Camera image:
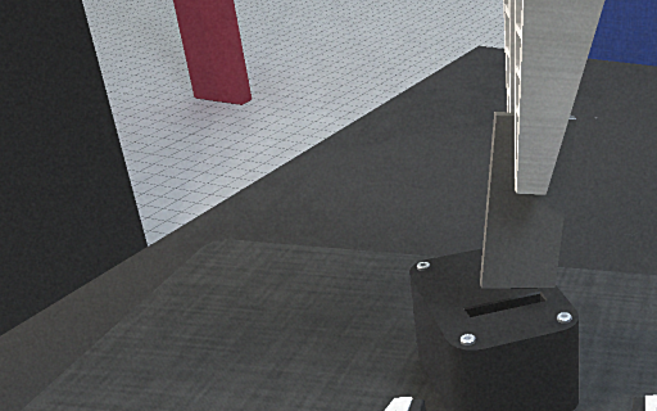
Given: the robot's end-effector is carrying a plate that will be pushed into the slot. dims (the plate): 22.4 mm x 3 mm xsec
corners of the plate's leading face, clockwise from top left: (479, 283), (552, 283), (554, 288), (481, 288)
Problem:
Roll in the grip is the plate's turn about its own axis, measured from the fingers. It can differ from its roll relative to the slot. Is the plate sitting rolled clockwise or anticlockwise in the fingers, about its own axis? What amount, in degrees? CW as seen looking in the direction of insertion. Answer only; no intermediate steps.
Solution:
anticlockwise, 2°
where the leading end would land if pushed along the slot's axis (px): (518, 313)
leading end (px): (517, 286)
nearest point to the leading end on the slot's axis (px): (504, 276)
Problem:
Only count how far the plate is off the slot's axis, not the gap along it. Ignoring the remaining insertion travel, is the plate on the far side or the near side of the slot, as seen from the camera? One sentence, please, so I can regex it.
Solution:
It is on the near side.
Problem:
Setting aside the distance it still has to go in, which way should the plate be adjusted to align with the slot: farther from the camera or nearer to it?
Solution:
Farther
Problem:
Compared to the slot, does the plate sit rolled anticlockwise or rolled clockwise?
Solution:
clockwise
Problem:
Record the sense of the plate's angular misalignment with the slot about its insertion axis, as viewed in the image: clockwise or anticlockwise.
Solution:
clockwise
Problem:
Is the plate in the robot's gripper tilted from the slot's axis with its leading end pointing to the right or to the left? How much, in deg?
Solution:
left, 7°
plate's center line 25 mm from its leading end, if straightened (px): (514, 210)
